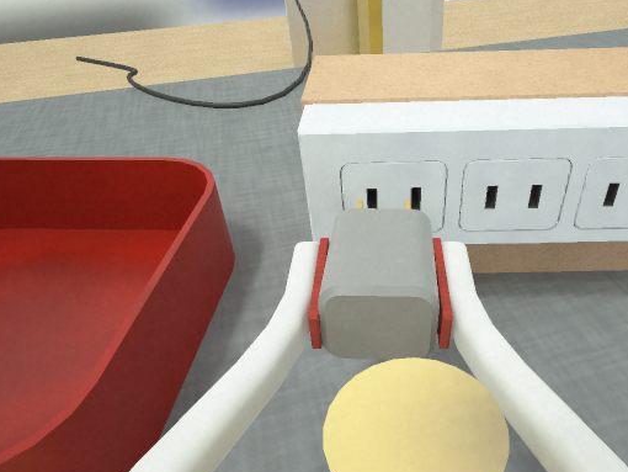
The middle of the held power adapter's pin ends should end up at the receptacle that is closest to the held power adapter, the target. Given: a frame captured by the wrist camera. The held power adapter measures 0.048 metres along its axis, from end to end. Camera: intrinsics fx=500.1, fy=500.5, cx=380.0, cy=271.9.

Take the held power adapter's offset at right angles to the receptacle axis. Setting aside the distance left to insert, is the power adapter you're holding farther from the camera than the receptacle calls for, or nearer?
Nearer
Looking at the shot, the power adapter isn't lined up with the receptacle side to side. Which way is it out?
Left
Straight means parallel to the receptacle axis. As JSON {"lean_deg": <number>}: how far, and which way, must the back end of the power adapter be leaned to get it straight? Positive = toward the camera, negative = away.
{"lean_deg": -3}
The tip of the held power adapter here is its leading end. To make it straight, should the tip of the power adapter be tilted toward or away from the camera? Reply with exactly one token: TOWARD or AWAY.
TOWARD
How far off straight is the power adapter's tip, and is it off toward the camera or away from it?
3°, away from the camera
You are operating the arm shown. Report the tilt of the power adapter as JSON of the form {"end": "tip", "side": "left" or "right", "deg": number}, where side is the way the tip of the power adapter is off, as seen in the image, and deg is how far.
{"end": "tip", "side": "right", "deg": 2}
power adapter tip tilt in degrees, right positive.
2
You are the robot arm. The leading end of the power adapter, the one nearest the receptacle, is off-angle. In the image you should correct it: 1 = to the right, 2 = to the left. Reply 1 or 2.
2
